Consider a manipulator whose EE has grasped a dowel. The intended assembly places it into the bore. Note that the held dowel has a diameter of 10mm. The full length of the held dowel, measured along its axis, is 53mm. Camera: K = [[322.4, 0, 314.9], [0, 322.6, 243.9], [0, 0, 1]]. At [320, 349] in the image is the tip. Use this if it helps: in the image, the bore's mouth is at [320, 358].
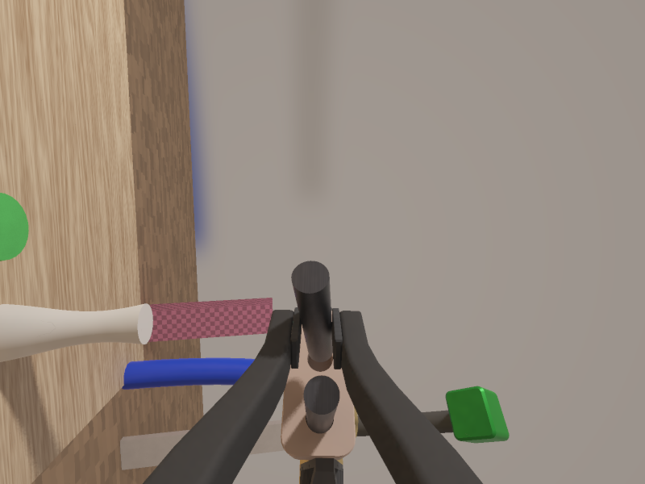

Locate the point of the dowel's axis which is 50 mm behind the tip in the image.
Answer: [311, 283]
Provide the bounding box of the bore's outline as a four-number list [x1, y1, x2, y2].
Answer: [307, 345, 332, 371]
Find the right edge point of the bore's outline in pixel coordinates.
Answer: [332, 359]
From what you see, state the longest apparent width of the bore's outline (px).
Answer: 26 px
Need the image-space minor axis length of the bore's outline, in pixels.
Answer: 25 px
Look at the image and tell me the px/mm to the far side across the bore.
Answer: 2.4
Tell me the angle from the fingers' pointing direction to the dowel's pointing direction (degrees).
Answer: 58°
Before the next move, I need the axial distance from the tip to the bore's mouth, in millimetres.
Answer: 12.1 mm
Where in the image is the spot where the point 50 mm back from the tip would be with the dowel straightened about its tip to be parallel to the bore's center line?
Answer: [323, 288]
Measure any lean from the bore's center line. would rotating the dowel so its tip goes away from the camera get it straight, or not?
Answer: yes
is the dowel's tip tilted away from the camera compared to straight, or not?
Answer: no
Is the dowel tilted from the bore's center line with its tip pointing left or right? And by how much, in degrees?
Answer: right, 4°
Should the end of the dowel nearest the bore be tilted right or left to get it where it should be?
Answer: left
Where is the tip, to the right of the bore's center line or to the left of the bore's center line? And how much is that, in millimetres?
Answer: 0.0 mm
